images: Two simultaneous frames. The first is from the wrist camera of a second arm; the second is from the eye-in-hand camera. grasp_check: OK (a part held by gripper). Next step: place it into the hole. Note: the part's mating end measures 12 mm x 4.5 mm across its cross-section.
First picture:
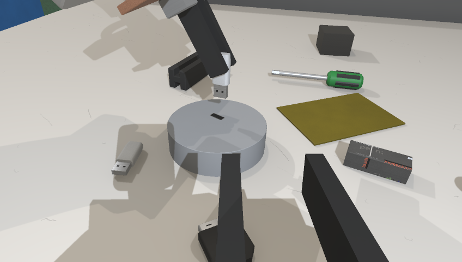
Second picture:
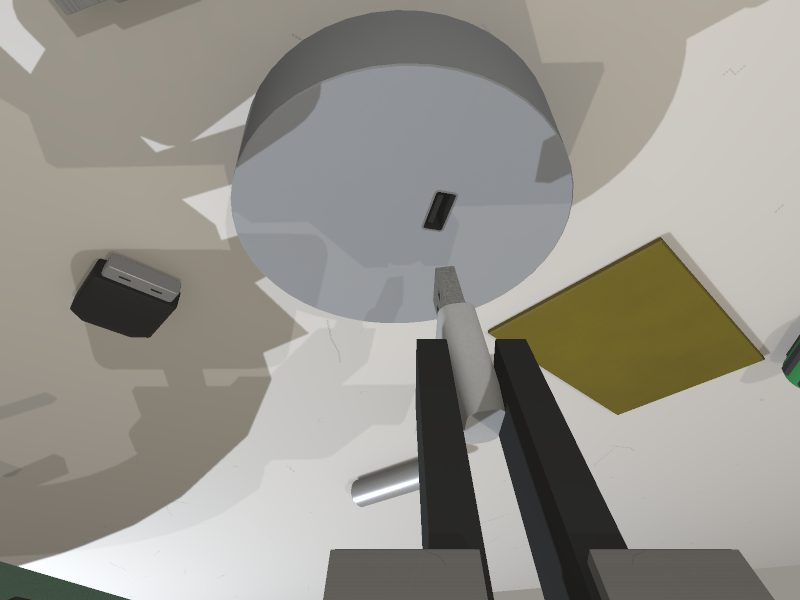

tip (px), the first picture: (220, 96)
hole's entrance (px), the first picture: (217, 116)
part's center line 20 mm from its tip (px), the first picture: (221, 74)
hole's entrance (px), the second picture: (439, 211)
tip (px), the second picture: (443, 283)
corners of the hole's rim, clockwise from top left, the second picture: (436, 191), (456, 194), (441, 230), (422, 227)
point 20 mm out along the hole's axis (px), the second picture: (446, 269)
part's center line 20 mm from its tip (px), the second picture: (462, 351)
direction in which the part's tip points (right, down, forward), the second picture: [-0.15, -0.75, 0.64]
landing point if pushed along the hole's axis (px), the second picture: (435, 221)
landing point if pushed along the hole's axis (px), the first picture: (220, 117)
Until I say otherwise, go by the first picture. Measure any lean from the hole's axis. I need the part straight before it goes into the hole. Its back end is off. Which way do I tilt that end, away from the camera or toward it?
Toward the camera.
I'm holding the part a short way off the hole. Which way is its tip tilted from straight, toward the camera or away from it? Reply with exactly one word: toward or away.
toward
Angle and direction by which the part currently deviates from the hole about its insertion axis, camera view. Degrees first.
14° counterclockwise
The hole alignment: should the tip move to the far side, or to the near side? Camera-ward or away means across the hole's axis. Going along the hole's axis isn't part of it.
far side
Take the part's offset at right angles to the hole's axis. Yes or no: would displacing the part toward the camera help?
No
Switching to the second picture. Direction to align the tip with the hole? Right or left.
right
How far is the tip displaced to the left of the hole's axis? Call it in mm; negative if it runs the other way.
1.3
